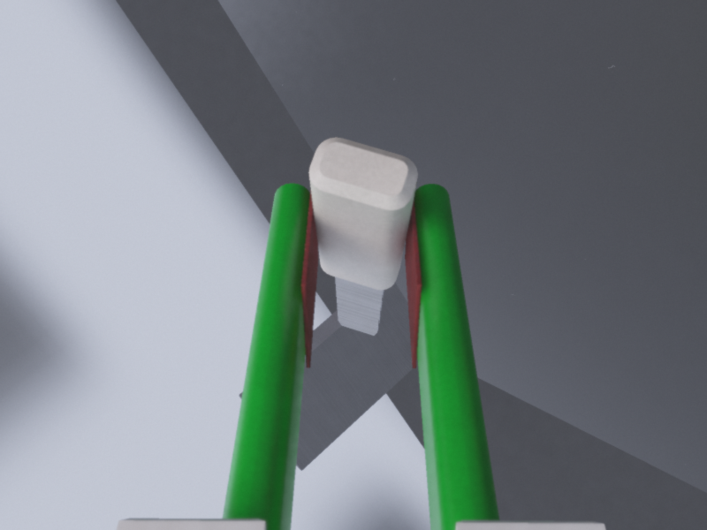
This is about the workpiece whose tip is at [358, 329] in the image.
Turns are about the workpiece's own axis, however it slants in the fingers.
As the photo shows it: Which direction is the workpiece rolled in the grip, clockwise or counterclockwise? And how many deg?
Clockwise, 17°

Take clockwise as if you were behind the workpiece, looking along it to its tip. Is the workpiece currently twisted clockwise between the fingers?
Yes

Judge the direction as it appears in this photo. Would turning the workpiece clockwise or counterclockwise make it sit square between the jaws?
Counterclockwise

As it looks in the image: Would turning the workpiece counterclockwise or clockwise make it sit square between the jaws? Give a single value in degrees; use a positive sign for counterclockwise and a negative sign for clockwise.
17
